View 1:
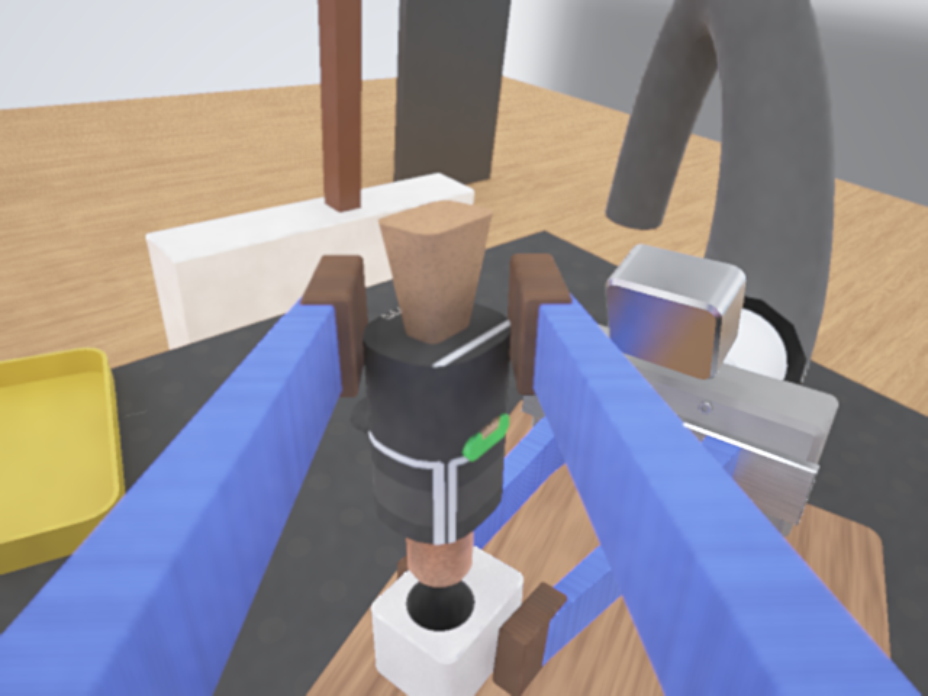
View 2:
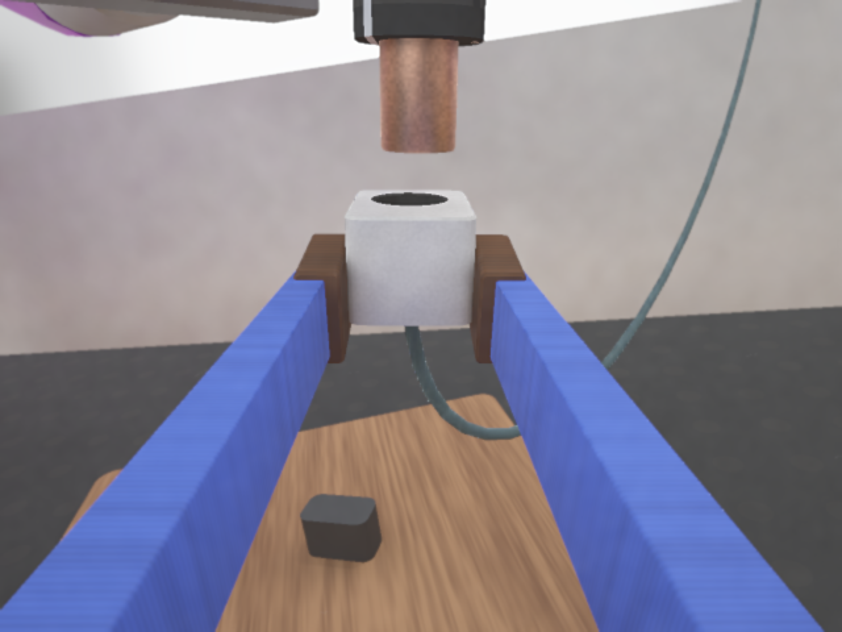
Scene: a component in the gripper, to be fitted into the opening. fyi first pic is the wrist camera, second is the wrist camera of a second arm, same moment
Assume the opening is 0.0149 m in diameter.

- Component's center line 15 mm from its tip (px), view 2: (418, 66)
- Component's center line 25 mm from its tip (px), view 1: (439, 473)

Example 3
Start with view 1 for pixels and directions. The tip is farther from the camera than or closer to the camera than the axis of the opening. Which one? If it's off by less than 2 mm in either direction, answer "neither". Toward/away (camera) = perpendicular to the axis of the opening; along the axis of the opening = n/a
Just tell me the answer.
Farther

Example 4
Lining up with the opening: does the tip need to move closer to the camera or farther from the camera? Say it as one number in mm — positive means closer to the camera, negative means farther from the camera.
3
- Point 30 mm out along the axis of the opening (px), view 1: (439, 500)
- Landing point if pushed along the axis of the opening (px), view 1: (440, 592)
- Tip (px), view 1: (440, 561)
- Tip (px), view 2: (418, 149)
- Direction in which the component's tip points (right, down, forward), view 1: [-0.01, 0.88, 0.47]
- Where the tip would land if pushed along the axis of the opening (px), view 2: (417, 200)
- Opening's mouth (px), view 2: (409, 198)
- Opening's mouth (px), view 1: (440, 601)
